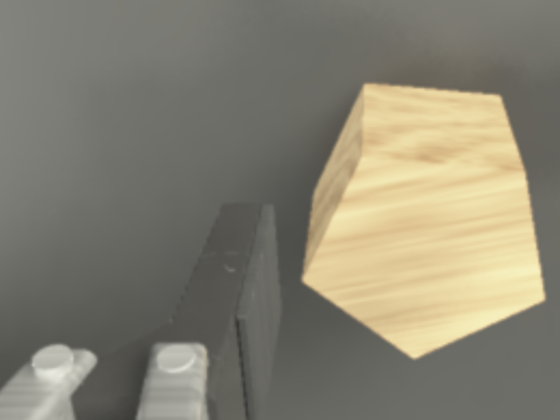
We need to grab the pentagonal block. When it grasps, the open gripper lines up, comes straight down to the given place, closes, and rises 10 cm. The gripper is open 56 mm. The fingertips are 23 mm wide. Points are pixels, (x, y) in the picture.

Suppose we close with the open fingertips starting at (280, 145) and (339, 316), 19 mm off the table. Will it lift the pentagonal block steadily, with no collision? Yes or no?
No
